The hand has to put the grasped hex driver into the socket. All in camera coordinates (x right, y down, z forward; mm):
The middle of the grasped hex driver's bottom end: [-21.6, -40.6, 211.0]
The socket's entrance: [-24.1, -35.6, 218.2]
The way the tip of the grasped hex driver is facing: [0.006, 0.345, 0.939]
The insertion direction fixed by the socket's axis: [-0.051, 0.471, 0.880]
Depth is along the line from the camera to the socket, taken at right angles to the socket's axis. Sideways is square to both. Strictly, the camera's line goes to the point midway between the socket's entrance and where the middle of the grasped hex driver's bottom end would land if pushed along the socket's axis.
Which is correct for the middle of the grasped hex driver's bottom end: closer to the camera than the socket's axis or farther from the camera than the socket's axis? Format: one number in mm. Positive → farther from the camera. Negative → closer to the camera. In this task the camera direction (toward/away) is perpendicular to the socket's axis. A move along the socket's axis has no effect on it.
1
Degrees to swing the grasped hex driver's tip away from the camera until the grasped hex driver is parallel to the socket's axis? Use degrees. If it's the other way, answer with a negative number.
-8
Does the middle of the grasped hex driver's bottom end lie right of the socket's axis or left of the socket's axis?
right
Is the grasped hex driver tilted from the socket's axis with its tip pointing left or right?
right
